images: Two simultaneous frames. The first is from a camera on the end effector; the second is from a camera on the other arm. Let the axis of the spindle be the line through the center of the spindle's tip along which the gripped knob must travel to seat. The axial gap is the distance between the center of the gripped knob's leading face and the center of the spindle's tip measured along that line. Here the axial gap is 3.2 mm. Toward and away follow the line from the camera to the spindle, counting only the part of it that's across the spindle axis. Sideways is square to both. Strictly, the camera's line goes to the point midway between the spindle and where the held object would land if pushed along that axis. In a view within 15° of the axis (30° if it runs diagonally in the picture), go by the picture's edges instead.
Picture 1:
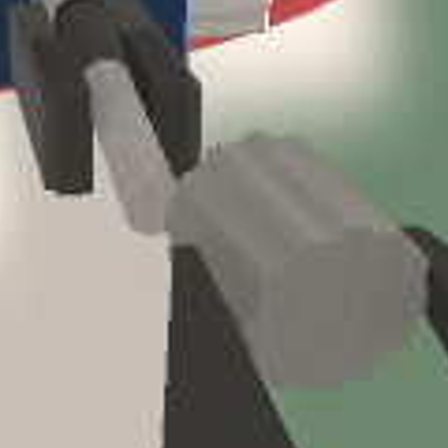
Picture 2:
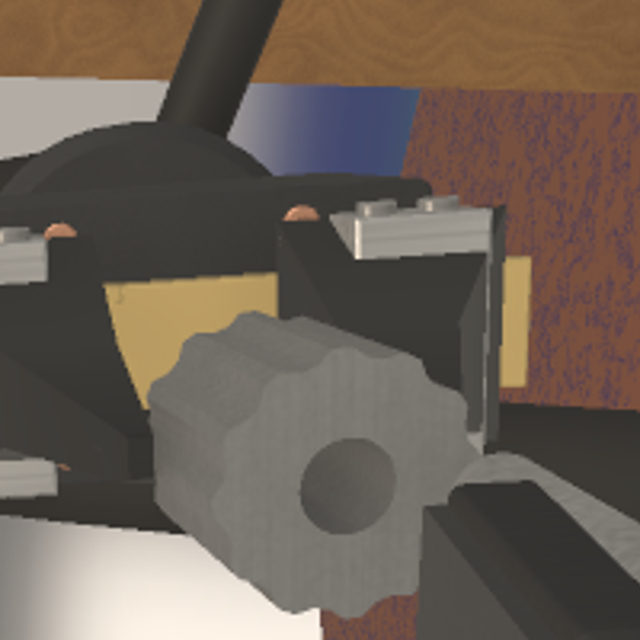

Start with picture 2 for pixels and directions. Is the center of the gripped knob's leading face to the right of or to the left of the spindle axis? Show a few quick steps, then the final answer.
Leading end at [348, 486], spindle at [498, 501]
Gap along the axis ≈ 3.2 mm
Pushed straight on, it lands at [356, 494]
Its miss has a component of 142.1 px left
Scale that way ≈ 12.11 px/mm
Offset = 142.1 / 12.11 = 11.7 mm
Final answer: Left

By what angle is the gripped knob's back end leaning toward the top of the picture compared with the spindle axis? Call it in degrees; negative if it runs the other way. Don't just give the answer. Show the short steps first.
Leading end at [348, 486]
20 mm back along its center line: [268, 439]
If it were straight, that would be at [303, 444]
The difference has a component of 5.5 px toward the top of the picture
At about 10.06 px/mm, that's 5.5 / 10.06 = 0.5 mm
Its back end leans asin(0.5 / 20) = 1° that way, so its leading end points toward the bottom of the picture
Final answer: 1

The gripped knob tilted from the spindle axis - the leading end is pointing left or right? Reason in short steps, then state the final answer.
Leading end at [348, 486]
20 mm back along its center line: [268, 439]
If it were straight, that would be at [303, 444]
The difference has a component of 36.0 px left
At about 10.28 px/mm, that's 36.0 / 10.28 = 3.5 mm
Its back end leans asin(3.5 / 20) = 10° that way, so its leading end points right
Final answer: Right
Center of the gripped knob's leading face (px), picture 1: [245, 209]
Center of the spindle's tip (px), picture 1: [154, 210]
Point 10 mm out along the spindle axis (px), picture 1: [171, 254]
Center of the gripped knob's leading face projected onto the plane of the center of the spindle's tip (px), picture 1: [239, 196]
